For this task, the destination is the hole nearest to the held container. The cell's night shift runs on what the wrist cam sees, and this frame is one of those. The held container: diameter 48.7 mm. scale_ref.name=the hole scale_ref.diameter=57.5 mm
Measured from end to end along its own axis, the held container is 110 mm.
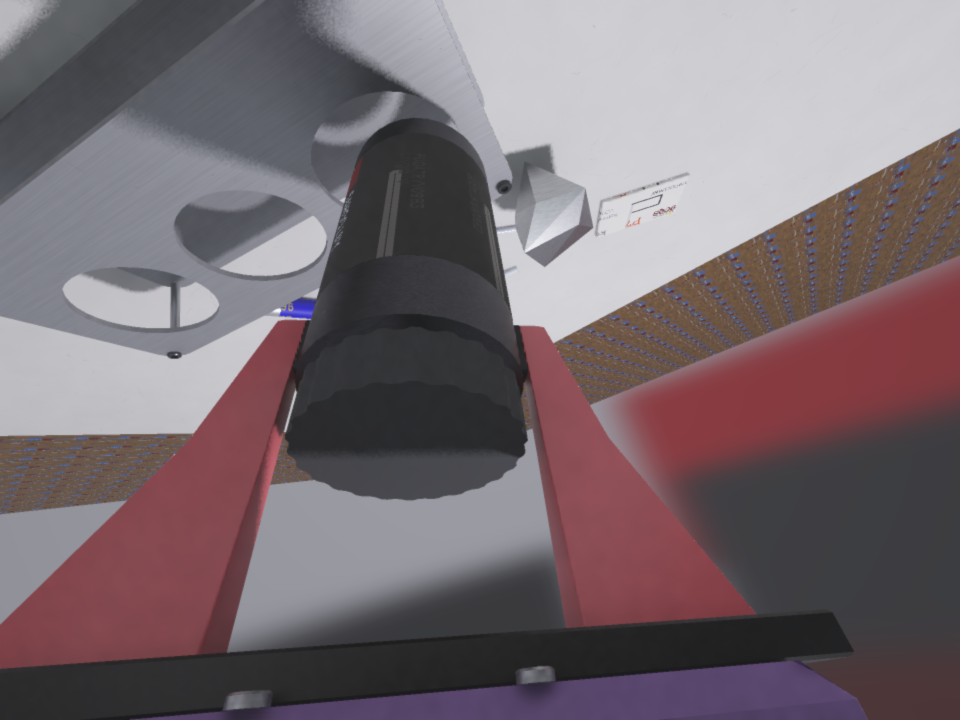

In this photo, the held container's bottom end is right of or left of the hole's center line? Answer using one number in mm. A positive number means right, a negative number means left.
9

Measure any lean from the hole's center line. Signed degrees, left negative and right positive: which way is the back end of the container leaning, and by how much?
-9°

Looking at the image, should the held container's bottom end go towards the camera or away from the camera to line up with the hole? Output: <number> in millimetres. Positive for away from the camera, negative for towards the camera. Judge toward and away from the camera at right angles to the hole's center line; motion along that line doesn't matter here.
0

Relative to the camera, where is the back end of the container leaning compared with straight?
Toward the camera

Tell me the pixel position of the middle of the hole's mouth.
(390, 165)

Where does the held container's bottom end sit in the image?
(422, 187)

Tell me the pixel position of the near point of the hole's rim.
(370, 93)

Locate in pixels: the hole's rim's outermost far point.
(405, 216)

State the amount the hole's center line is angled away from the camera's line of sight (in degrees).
42°

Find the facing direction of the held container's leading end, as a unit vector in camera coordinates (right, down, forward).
[-0.07, -0.75, 0.65]

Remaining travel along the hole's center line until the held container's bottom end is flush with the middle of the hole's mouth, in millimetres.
15 mm

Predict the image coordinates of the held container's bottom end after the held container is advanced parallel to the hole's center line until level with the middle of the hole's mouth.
(414, 159)
